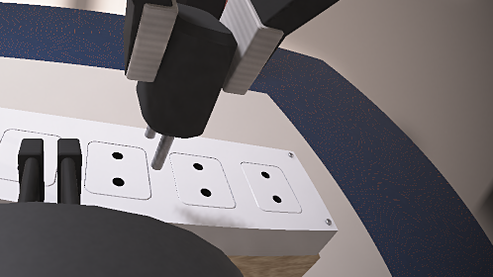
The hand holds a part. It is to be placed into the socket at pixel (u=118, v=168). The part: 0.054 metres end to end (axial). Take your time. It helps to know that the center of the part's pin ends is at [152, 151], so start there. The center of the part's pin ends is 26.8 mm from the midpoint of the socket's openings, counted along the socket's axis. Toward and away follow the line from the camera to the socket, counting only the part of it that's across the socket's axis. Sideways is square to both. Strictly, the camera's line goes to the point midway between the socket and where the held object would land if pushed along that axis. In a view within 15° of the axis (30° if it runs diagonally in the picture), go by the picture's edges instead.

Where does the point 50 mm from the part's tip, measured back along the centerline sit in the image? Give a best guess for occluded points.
[194, 27]

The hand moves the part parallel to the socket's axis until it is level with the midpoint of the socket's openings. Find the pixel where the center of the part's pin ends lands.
[135, 198]

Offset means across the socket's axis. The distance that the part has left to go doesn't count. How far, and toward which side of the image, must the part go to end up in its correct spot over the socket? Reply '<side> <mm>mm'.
left 12.0mm

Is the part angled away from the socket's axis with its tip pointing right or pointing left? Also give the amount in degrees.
left, 2.2 degrees

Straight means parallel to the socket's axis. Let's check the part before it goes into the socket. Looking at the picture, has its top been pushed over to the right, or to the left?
Right

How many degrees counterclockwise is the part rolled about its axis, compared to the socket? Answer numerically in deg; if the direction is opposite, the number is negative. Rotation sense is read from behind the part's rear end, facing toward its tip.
1.8

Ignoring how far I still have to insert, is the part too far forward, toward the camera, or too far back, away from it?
It's too far forward.

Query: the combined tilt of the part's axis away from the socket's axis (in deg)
2.3 degrees
